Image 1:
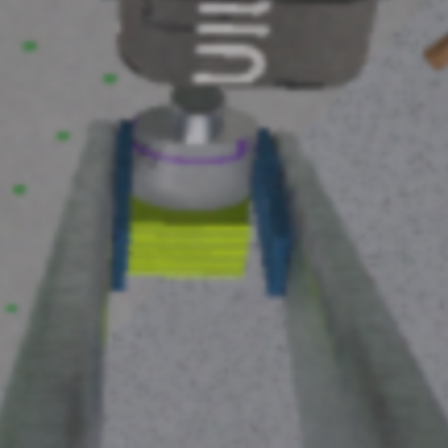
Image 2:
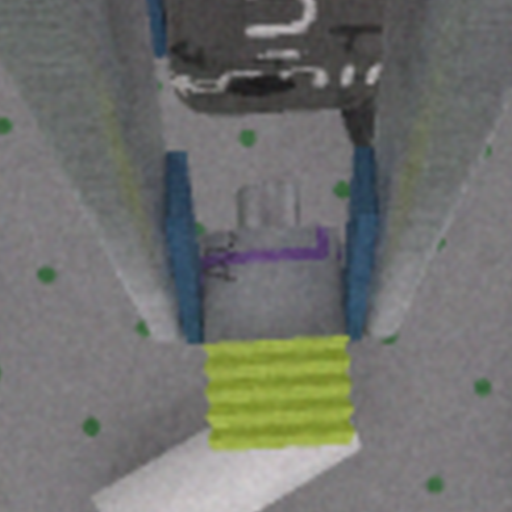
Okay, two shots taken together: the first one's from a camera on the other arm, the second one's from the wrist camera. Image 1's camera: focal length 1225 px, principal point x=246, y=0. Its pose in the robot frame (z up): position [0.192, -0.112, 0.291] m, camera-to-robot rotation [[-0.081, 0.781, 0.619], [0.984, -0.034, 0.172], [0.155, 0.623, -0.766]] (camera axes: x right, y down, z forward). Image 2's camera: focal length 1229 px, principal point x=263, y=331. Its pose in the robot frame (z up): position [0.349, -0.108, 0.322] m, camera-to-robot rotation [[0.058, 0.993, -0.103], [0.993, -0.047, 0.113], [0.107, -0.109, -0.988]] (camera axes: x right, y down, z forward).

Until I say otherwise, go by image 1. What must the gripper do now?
It's lined up and straight, so push it straight in.
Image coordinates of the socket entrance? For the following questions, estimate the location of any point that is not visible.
x=204, y=25
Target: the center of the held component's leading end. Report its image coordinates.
x=198, y=96
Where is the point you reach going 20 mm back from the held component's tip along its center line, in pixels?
x=190, y=186
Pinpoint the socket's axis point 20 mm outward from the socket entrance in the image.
x=195, y=125
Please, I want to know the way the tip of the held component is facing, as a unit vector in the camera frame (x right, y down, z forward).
[0.09, -0.76, -0.64]
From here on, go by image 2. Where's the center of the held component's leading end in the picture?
x=266, y=189
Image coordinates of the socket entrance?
x=260, y=86
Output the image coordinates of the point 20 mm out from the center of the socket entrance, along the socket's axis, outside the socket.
x=269, y=235
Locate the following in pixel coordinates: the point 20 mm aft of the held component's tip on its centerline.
x=275, y=340
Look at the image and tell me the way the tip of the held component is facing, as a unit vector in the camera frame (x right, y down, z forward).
[-0.06, -1.00, 0.07]
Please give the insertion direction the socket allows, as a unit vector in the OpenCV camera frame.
[-0.06, -0.99, 0.08]
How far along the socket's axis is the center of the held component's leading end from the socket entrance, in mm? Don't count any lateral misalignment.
14 mm
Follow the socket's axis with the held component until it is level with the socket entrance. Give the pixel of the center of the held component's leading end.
x=260, y=86
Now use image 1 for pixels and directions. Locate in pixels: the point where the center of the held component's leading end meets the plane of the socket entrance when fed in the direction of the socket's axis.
x=204, y=24
